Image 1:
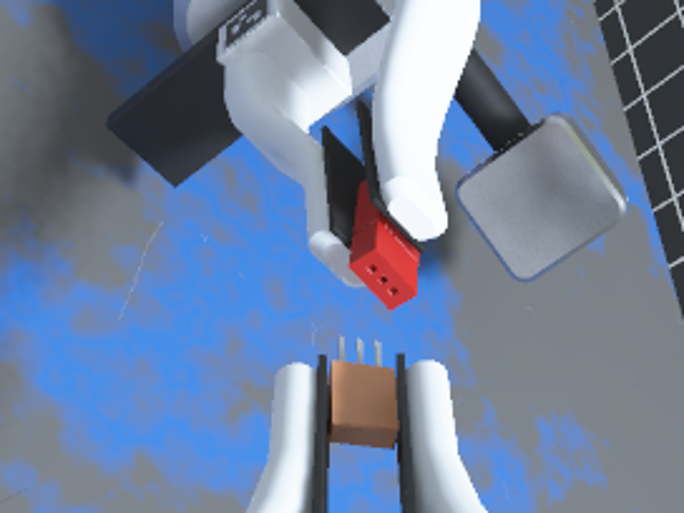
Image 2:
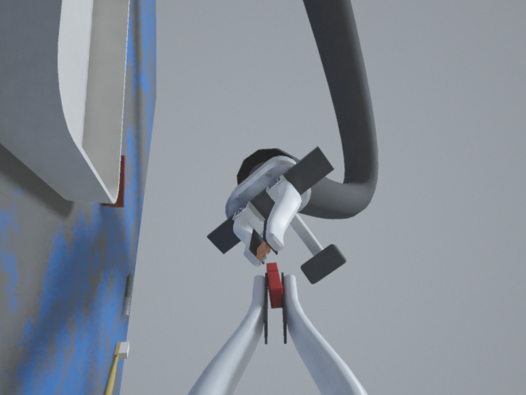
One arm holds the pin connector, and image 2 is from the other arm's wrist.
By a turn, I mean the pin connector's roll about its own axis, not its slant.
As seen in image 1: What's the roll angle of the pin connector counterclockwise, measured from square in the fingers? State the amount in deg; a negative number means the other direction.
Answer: -12

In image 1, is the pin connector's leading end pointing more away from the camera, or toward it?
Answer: Away
